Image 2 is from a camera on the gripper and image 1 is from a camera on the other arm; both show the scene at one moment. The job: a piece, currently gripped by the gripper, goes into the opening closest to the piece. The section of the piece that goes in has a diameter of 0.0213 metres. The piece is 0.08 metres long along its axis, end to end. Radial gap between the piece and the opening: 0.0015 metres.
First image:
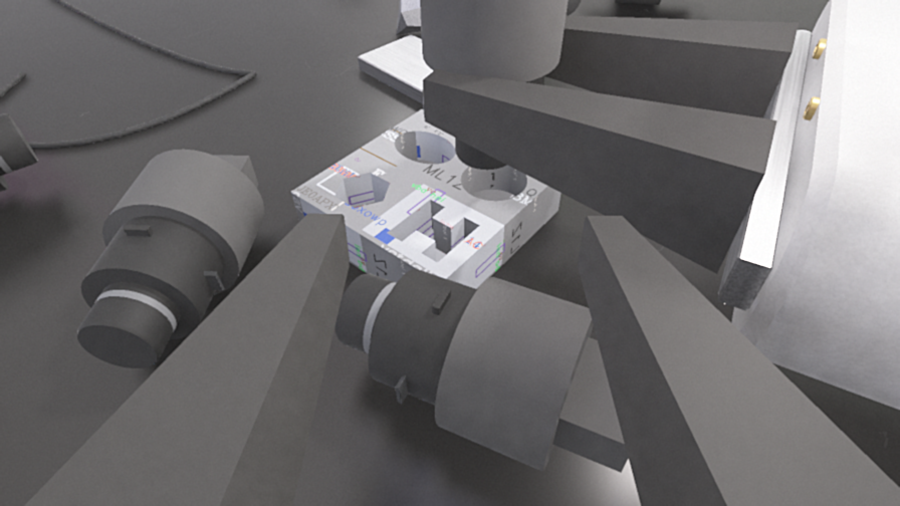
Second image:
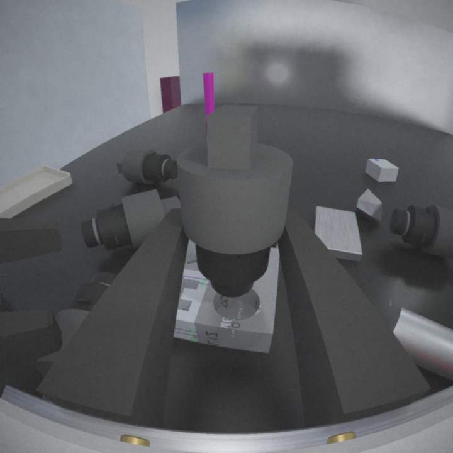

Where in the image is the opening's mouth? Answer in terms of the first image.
(493, 179)

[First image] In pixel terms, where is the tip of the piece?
(485, 152)

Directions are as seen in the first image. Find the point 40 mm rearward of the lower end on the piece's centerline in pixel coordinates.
(491, 38)

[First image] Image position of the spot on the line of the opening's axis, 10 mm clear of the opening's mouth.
(495, 156)

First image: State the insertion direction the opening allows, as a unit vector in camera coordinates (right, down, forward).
[0.02, 0.70, 0.71]

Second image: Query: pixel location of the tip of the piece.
(232, 281)

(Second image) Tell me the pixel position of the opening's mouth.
(236, 301)

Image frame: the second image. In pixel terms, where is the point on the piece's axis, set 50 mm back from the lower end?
(234, 189)

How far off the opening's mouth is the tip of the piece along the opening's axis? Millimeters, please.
12.1 mm

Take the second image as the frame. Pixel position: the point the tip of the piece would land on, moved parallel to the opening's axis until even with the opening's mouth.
(232, 297)

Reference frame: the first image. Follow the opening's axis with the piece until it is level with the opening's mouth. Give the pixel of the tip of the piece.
(484, 180)

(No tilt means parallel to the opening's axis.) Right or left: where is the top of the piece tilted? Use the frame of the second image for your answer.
right

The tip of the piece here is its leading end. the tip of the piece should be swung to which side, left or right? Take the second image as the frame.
right

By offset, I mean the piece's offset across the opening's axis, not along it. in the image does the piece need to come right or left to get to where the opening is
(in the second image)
right

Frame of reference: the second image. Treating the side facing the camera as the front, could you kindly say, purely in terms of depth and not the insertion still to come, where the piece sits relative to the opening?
Behind it

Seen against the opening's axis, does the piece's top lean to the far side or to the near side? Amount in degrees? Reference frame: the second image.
0°
